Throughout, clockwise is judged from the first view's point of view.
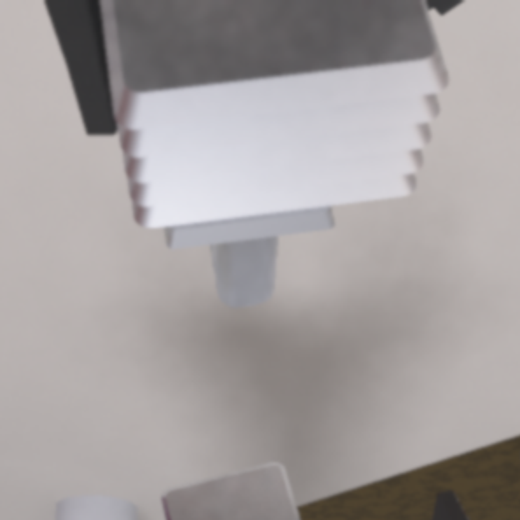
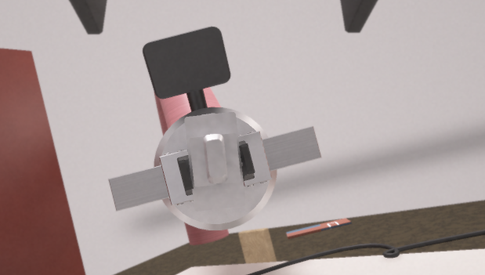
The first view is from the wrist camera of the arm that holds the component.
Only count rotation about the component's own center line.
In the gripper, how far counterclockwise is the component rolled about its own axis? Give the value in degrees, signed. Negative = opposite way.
8.1
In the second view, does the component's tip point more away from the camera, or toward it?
Toward
